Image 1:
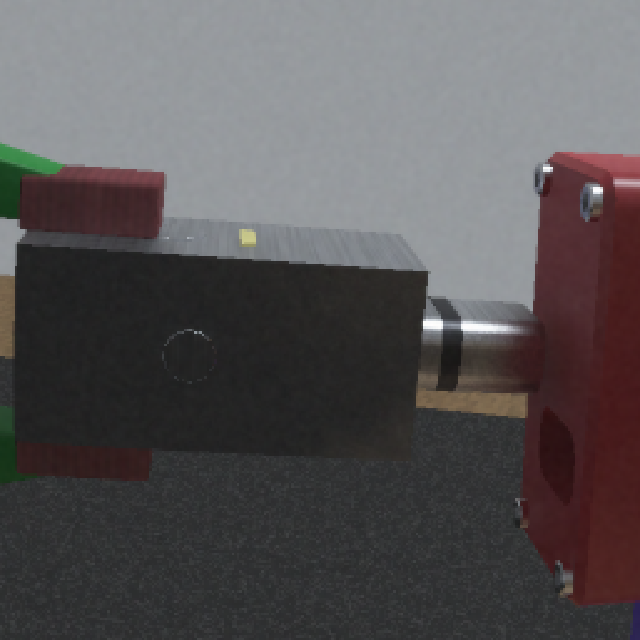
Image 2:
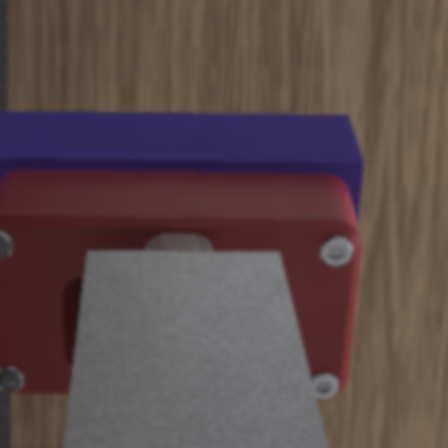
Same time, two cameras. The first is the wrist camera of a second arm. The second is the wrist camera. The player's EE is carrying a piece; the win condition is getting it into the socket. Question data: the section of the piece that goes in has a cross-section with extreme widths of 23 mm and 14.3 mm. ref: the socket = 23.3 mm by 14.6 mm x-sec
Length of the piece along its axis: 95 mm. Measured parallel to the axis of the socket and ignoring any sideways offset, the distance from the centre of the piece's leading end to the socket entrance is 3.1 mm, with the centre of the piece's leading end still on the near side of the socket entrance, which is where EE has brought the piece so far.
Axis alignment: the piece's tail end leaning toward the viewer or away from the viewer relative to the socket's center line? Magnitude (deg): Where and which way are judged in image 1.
Toward, 1 deg
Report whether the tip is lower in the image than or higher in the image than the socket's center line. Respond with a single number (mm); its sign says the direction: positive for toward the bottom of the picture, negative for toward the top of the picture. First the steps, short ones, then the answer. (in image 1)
Tip at (530, 348), socket at (556, 454)
Gap along the axis ≈ 3.1 mm
Pushed straight in, it lands at (545, 348)
Its miss has a component of 107.0 px toward the top of the picture
Scale that way ≈ 5.25 px/mm
Offset = 107.0 / 5.25 = 20.4 mm
Answer: -20.4
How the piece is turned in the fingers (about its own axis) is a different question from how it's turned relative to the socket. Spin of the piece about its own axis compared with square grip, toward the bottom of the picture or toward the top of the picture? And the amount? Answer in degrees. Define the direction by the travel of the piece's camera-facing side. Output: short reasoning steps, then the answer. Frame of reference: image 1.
Across its tip, its midline runs from (525, 381) to (534, 314)
Square in the fingers, that would run from (525, 381) to (534, 314)
So it's rolled about 0°
Answer: 0 deg
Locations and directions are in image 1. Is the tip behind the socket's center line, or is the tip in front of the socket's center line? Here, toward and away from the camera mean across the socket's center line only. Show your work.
Image 1: tip at (530, 348), socket at (556, 454)
Image 2: tip at (178, 284), socket at (96, 327)
Let g be the gap along the axis, d the offset away from image 1's camera, and s the offset downward in image 1
s ≈ -20.4 mm
In image 1 it looks 4.4 mm out along the axis: 0.96 g + 0.28 d + 0.01 s = 4.4
In image 2 it looks -12.3 mm out along the axis: 0.47 g - 0.76 d + 0.45 s = -12.3
Solving: g = 3.0 mm, d = 6.0 mm
Answer: Behind
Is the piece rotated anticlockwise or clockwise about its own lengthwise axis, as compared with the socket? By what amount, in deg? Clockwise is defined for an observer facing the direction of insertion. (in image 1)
Clockwise, 1 deg
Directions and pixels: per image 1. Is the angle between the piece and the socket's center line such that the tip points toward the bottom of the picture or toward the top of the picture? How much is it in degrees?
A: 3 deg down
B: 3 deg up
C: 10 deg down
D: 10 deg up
A
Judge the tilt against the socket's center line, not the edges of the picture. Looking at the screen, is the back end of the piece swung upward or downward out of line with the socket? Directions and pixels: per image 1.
upward
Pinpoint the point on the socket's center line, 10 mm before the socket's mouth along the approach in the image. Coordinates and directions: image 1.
(504, 456)
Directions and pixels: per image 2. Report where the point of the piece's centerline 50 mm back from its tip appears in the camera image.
(184, 410)
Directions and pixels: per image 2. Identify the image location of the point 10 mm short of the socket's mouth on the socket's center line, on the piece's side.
(91, 349)
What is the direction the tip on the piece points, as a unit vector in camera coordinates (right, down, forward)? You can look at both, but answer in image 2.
[0.00, -0.55, 0.84]
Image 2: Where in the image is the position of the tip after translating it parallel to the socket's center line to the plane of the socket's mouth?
(178, 277)
